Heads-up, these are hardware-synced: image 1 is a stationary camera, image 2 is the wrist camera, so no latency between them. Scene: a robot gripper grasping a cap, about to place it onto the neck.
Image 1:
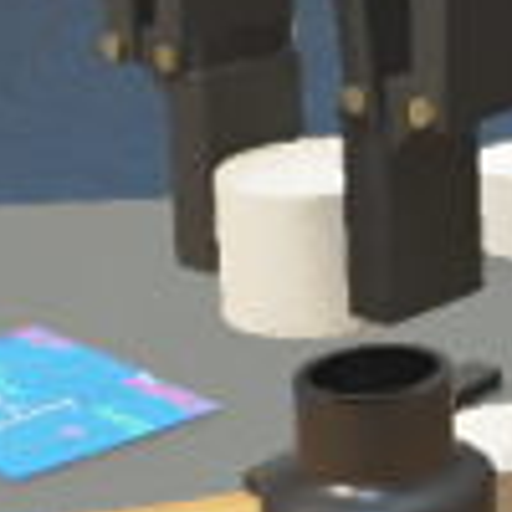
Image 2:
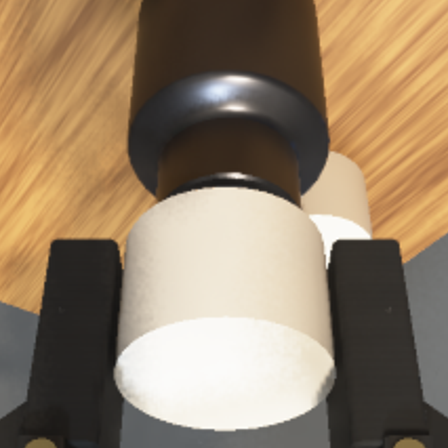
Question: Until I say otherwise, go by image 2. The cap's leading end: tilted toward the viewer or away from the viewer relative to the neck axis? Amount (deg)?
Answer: 0°
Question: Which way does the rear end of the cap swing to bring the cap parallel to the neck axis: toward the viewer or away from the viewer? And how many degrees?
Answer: 0°
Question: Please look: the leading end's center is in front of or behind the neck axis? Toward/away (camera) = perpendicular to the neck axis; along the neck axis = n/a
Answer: in front
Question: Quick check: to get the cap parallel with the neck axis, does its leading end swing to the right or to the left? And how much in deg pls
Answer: 0°
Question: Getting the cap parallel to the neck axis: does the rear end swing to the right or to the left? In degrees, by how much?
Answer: 0°
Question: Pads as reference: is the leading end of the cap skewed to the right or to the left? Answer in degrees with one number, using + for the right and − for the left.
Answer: 0
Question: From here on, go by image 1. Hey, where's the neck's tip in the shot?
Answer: x=373, y=369
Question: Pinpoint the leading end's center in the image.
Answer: x=324, y=303
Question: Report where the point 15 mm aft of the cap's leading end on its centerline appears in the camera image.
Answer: x=320, y=221
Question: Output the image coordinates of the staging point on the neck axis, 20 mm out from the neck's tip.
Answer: x=368, y=263
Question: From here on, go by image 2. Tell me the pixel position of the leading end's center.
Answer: x=224, y=255
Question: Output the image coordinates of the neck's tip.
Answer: x=228, y=228
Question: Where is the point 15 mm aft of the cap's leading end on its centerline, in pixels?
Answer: x=225, y=327
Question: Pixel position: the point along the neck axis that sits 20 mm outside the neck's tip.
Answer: x=228, y=311
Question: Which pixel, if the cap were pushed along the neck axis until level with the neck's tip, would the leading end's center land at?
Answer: x=224, y=188
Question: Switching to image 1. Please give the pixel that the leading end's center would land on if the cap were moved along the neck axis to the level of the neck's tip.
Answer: x=328, y=390
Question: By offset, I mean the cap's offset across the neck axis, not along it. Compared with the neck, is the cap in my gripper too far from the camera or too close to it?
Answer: It's too close to the camera.
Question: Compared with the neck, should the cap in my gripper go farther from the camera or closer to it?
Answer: It should go farther from the camera.
